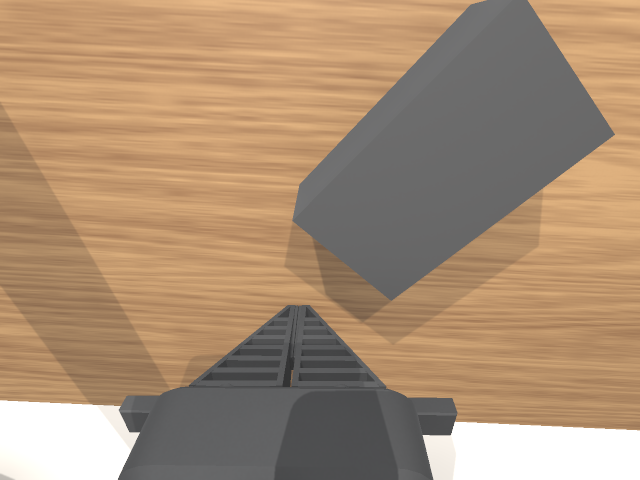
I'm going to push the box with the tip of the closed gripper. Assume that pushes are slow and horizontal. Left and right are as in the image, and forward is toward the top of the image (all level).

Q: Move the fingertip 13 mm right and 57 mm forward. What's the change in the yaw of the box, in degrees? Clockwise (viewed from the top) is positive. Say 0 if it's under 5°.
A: 10

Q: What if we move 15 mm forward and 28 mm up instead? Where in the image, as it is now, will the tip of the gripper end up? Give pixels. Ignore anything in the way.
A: (292, 331)
